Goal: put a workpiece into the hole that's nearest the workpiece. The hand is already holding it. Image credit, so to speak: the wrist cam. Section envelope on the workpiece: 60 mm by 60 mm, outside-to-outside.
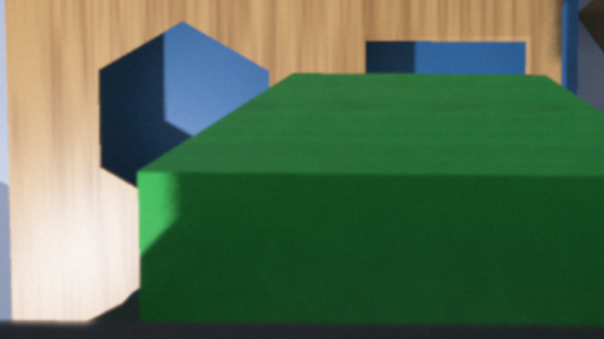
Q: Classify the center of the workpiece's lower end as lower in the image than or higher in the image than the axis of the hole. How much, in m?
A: 0.001 m higher
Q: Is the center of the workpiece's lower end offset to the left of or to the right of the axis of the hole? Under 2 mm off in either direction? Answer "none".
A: Left
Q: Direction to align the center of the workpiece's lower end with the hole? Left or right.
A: Right
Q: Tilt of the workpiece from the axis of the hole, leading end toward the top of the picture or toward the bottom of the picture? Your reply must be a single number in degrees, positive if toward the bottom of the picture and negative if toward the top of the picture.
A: 0
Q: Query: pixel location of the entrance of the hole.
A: [445, 121]
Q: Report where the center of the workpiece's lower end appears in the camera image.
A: [417, 198]
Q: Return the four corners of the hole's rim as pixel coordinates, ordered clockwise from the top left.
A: [364, 40], [526, 41], [524, 201], [364, 200]
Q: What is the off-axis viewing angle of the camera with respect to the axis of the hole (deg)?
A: 13
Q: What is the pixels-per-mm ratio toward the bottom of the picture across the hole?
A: 2.6
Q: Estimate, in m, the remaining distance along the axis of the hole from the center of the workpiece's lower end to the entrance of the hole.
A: Unclear from nearly end-on: roughly 0.072 to 0.097 m. A look from the side would settle it.
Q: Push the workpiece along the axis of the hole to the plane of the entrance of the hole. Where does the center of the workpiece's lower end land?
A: [419, 118]
